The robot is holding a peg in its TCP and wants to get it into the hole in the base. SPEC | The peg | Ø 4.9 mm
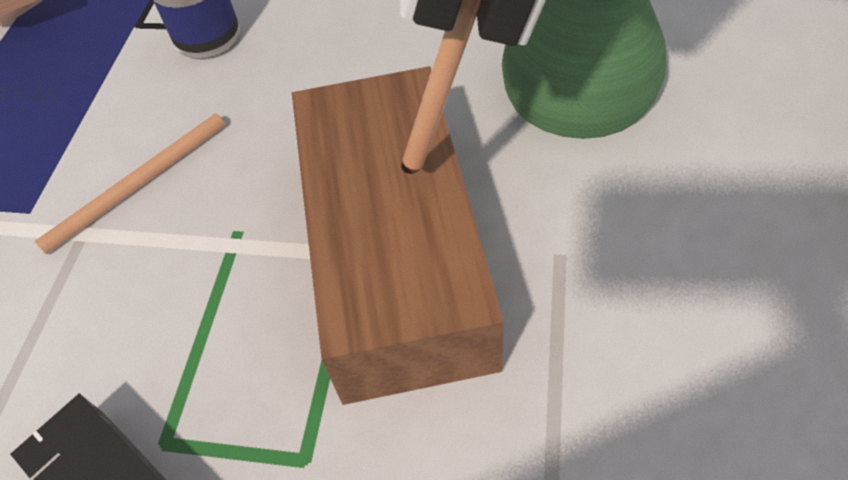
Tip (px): (412, 162)
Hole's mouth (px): (411, 165)
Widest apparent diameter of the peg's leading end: 21 px
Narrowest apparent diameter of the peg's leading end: 14 px
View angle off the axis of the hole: 41°
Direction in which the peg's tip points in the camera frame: [-0.25, 0.64, 0.73]
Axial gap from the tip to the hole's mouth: 8.1 mm
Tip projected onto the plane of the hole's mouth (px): (415, 184)
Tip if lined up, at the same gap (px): (408, 143)
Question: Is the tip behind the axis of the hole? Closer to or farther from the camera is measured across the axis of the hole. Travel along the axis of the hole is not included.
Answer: No
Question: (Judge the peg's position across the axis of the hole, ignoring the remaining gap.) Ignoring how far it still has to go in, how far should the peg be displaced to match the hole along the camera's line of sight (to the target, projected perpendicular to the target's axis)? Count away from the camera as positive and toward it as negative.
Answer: +6.1 mm
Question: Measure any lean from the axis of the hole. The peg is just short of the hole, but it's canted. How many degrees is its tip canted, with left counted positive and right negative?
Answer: +20°
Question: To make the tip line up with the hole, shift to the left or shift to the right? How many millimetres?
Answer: Left, 0.4 mm
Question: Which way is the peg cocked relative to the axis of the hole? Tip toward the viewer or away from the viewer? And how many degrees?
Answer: Toward, 4°
